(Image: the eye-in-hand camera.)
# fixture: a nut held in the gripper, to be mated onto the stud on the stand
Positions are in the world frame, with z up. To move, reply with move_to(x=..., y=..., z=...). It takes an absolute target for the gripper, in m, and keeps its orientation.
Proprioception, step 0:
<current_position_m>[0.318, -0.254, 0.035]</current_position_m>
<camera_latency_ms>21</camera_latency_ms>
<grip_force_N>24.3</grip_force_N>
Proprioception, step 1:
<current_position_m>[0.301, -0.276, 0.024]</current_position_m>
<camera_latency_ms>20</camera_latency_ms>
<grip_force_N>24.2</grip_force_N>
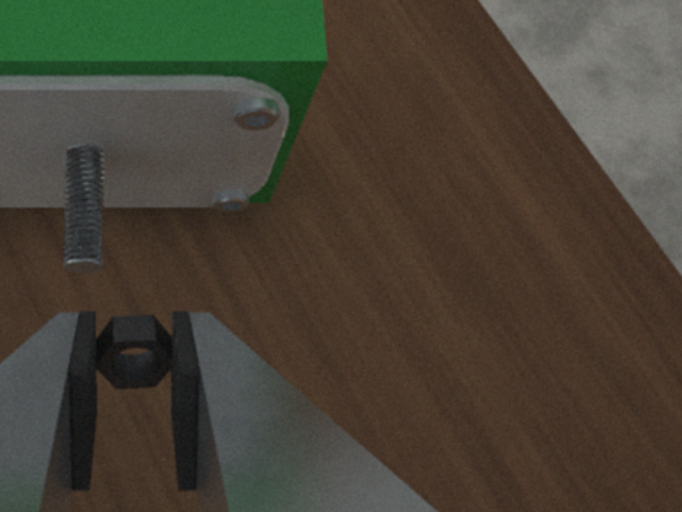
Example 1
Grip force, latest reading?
24.2 N

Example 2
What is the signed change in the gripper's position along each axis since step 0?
[-0.017, -0.022, -0.011]

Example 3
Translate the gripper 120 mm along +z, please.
move_to(x=0.301, y=-0.276, z=0.144)
